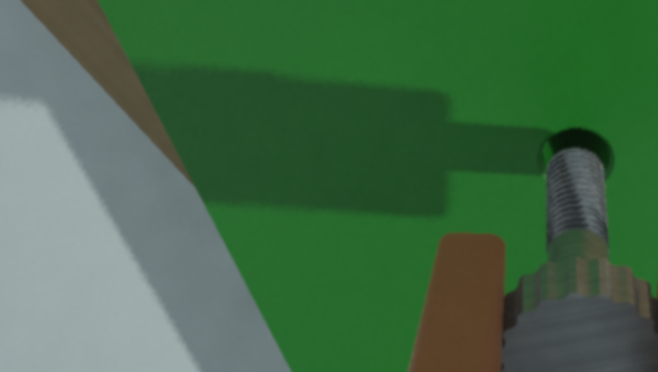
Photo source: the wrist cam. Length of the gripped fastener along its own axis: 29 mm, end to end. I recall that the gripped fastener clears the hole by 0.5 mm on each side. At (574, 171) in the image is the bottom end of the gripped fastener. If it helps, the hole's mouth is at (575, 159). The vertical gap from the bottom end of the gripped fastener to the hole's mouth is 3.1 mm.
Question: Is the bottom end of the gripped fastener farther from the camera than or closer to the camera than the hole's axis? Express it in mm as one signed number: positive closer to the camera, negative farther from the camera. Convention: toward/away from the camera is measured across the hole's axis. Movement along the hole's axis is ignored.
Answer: 0.7
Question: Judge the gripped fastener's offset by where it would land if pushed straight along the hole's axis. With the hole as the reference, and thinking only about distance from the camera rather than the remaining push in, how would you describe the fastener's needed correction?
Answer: Further from the camera
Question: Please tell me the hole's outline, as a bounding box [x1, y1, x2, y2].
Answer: [542, 130, 609, 188]
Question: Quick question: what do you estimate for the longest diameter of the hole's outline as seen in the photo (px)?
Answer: 68
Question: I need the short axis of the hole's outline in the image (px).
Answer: 57
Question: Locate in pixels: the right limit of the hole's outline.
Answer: (609, 162)
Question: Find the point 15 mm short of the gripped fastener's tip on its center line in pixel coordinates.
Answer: (578, 261)
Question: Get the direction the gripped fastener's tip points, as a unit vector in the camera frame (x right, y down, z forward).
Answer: [0.01, -0.67, 0.74]
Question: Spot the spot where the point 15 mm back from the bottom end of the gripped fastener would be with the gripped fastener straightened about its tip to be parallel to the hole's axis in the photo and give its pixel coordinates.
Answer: (567, 260)
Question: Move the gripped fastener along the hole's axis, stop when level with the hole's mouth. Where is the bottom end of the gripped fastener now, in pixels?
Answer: (576, 154)
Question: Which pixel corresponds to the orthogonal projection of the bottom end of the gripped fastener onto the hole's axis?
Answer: (574, 176)
